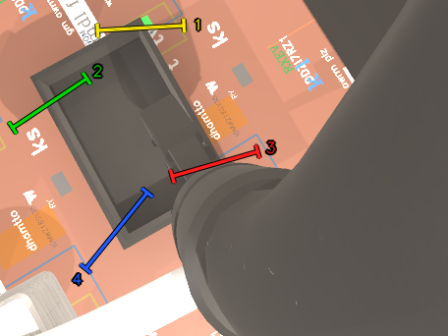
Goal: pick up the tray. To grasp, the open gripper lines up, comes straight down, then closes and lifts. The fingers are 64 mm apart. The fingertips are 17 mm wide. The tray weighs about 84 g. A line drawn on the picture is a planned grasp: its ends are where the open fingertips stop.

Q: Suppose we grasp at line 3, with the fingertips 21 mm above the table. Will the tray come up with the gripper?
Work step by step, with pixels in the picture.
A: Open fingertips: [172, 176] and [257, 151]
Way in: clear.
The fingers overlap it by 16 mm from their tips.
Width at the pads: 7 mm
Once gripped, the pads press on it head-on.
Weight: about 84 g
Center of mass: [133, 133], 64 mm horizontally from the middle of where it's gripped
The pads can hold that.
Answer: Yes
